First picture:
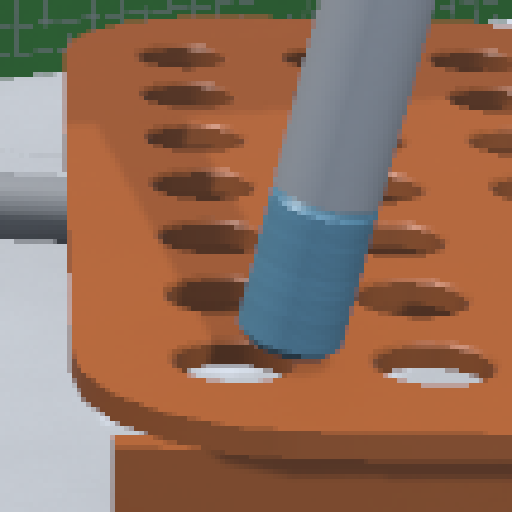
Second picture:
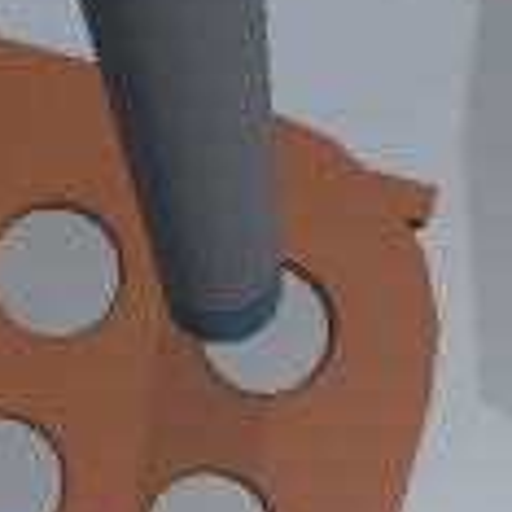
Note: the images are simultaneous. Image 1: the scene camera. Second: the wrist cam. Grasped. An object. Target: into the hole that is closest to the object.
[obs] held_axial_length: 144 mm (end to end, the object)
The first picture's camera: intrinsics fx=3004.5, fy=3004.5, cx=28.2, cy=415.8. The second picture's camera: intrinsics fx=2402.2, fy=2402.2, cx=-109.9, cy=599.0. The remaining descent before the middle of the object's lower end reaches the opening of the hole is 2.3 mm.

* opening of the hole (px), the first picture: (234, 359)
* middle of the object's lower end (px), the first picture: (287, 342)
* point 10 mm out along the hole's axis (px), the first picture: (238, 251)
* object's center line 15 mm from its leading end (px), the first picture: (328, 184)
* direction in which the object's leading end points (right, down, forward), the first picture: [-0.20, 0.89, 0.41]
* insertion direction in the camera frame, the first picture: [-0.01, 0.93, 0.36]
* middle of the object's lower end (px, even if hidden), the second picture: (223, 289)
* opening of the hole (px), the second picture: (267, 327)
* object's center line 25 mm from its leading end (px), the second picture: (209, 210)
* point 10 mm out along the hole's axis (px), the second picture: (286, 314)
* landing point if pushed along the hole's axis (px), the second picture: (219, 292)
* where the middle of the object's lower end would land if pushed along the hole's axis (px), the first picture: (286, 367)
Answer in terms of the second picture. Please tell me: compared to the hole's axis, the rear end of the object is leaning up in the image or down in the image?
up
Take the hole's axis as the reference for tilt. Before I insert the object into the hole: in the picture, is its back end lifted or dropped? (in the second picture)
Lifted
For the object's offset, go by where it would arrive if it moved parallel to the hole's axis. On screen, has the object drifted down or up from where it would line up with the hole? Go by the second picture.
Up
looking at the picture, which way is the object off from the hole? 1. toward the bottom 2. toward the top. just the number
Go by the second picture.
2
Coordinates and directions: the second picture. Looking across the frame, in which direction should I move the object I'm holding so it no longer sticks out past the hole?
To the right.
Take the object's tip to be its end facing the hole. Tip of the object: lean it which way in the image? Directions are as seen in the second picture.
Left
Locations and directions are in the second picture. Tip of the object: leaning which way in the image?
Right
